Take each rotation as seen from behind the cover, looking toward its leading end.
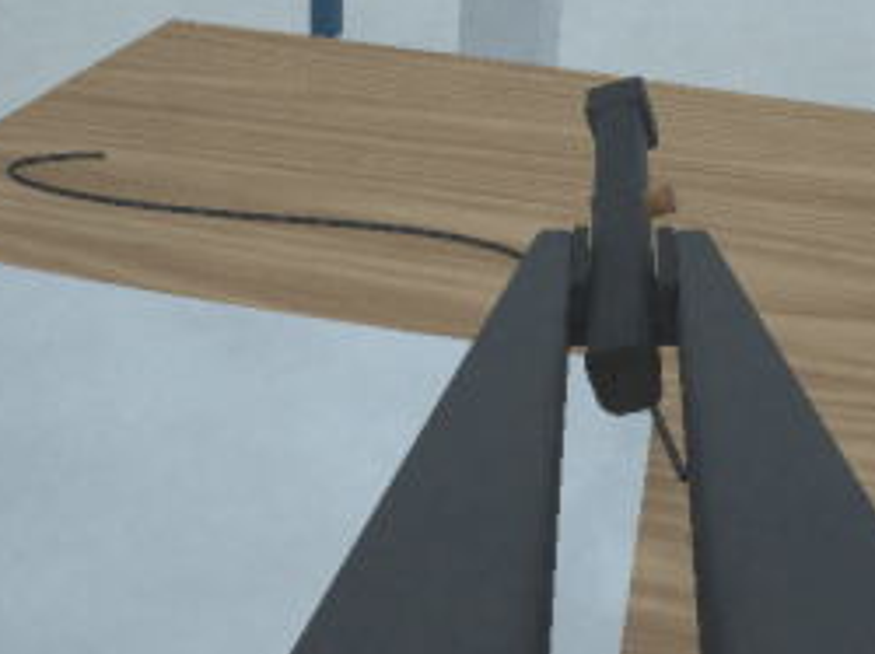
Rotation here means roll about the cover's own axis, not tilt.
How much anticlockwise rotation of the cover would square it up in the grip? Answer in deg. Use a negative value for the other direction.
-17
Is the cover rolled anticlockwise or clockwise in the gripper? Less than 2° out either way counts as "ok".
Anticlockwise
